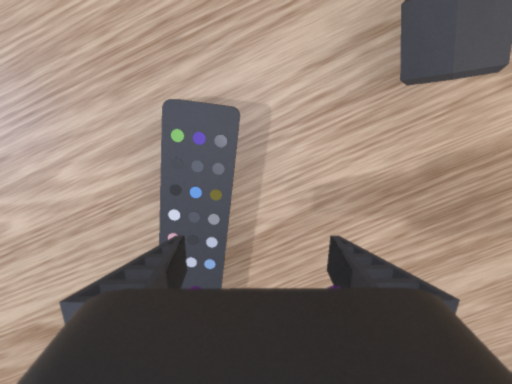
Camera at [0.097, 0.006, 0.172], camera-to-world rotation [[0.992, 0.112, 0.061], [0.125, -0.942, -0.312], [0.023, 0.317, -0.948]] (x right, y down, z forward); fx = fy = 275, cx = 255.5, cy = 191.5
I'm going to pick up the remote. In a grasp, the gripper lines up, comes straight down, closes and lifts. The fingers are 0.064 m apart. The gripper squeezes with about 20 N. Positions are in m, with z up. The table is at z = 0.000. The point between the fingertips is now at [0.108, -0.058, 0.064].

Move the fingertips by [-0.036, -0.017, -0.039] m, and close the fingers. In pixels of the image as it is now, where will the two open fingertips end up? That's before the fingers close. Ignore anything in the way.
[138, 238] and [246, 238]

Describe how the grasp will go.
The fingers miss it, and close on air.

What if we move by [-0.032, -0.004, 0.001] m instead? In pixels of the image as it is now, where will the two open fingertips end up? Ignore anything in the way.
[111, 254] and [256, 254]

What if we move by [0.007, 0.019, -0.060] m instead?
[219, 178] and [319, 178]
